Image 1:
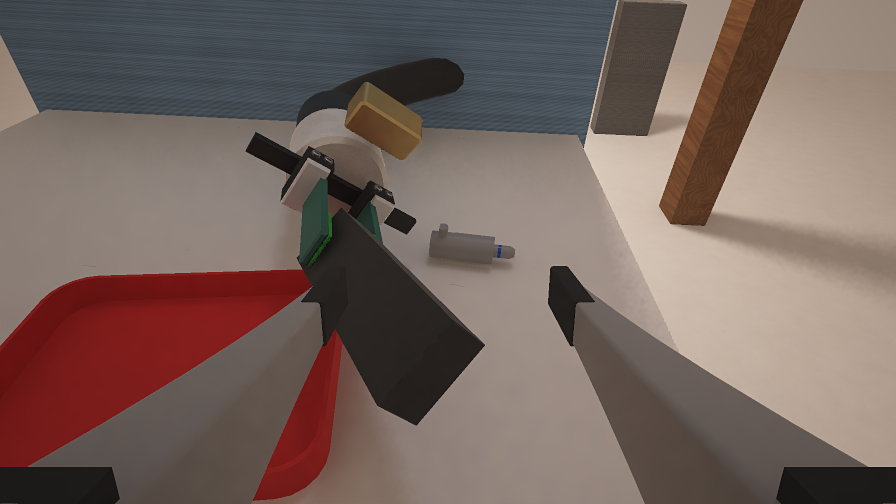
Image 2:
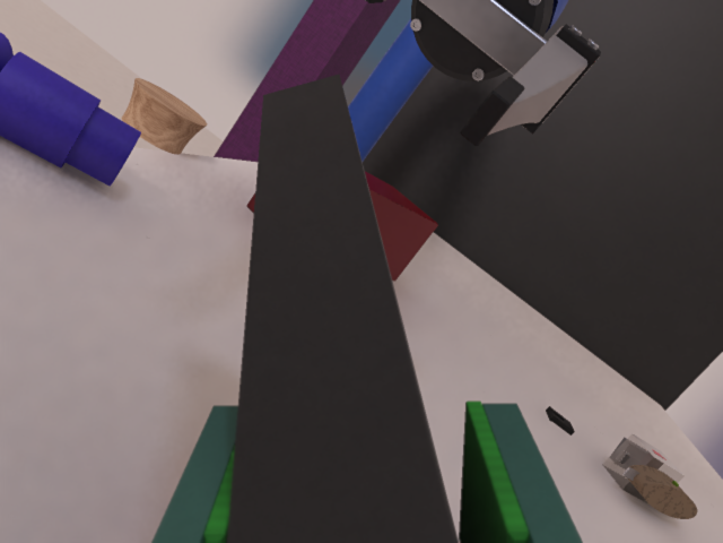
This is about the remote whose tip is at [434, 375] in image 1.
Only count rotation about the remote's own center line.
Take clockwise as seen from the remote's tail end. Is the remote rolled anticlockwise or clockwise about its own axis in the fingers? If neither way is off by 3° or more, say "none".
Anticlockwise
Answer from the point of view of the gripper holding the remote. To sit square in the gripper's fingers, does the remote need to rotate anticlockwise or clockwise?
Clockwise
